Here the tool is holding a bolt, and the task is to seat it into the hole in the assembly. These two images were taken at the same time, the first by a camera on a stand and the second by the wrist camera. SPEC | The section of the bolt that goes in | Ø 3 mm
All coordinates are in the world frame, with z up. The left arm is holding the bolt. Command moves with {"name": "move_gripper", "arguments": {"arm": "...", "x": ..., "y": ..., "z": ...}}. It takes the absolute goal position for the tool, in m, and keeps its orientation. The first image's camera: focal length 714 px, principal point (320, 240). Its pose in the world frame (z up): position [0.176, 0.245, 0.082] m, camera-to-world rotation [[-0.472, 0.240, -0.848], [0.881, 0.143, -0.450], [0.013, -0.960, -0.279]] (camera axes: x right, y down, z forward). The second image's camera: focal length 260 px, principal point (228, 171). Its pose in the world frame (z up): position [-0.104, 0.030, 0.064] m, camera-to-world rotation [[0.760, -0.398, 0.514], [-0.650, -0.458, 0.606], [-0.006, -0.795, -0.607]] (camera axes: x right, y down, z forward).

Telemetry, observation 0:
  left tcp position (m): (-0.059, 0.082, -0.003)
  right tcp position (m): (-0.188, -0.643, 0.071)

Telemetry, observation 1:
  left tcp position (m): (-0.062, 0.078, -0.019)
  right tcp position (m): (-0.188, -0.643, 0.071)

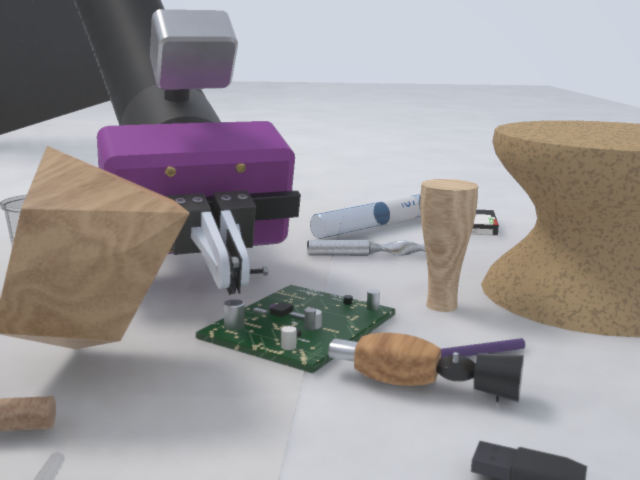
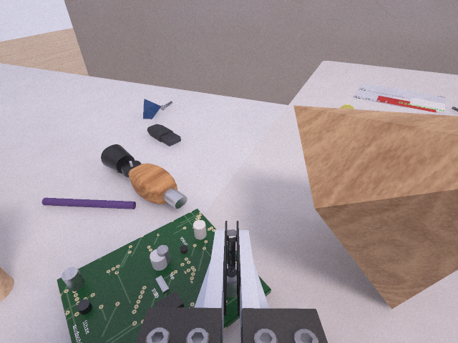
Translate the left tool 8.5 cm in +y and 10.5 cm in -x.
{"name": "move_gripper", "arguments": {"arm": "left", "x": -0.167, "y": 0.163, "z": -0.019}}
